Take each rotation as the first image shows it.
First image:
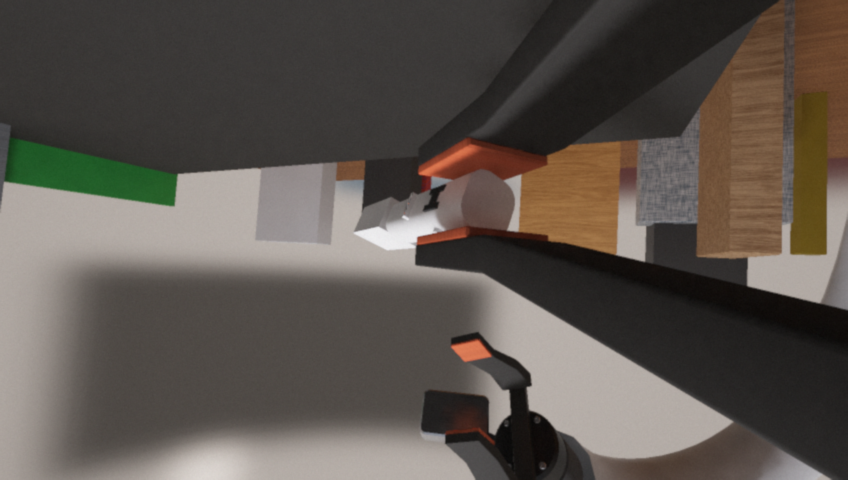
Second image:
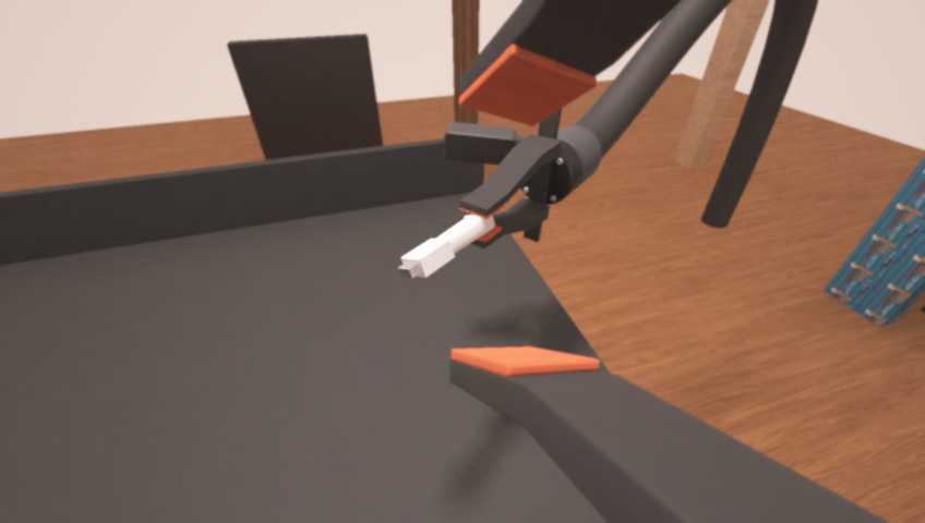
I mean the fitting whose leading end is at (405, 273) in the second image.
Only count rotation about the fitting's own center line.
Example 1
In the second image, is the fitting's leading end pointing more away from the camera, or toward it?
Toward

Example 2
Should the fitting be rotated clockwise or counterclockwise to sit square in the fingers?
Counterclockwise

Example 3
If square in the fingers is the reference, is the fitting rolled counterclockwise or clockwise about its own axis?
Clockwise

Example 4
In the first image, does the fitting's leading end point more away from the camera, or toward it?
Away
